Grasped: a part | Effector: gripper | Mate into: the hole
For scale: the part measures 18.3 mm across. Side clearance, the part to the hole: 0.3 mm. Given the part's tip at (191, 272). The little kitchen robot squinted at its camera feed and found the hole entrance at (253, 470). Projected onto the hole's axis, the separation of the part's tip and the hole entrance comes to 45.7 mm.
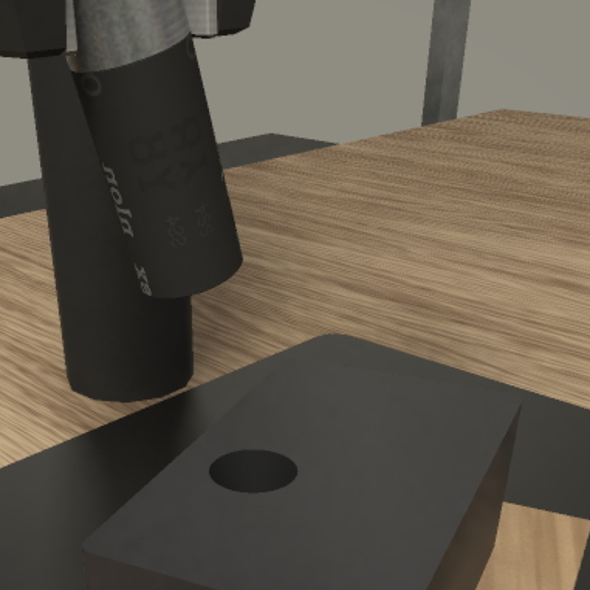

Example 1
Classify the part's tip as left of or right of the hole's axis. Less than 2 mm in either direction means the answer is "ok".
Left
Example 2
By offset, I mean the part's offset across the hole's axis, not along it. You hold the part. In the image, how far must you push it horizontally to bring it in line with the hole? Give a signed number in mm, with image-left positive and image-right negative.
-11.2 mm
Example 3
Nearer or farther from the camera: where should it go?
farther
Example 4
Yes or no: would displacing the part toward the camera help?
No
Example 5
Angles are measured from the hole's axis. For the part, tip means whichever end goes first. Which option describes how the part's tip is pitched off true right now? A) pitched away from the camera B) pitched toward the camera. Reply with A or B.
A
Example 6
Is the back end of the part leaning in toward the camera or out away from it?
toward
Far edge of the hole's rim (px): (251, 449)
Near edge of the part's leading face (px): (191, 297)
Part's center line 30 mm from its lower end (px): (139, 86)
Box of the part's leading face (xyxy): [140, 247, 243, 300]
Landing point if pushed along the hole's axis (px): (199, 501)
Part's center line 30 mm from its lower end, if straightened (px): (184, 74)
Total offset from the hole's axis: 16.8 mm
